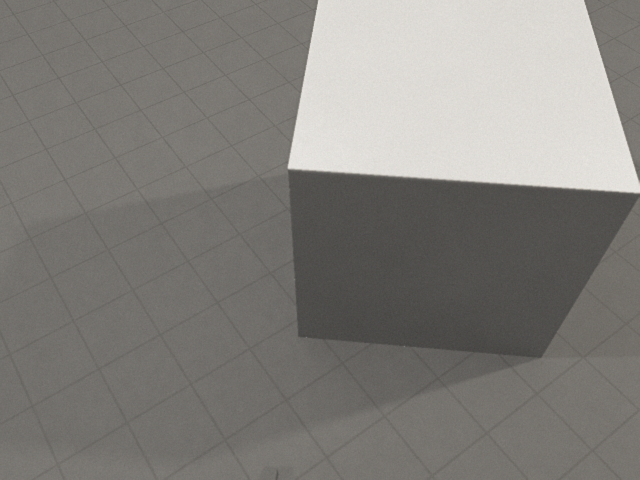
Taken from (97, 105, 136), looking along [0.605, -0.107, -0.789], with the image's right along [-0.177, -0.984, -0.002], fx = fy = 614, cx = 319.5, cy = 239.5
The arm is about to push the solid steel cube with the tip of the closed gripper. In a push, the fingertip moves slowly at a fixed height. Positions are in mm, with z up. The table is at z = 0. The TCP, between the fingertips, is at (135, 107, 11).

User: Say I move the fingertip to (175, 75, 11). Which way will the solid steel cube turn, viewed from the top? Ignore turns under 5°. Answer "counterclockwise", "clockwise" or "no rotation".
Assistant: no rotation
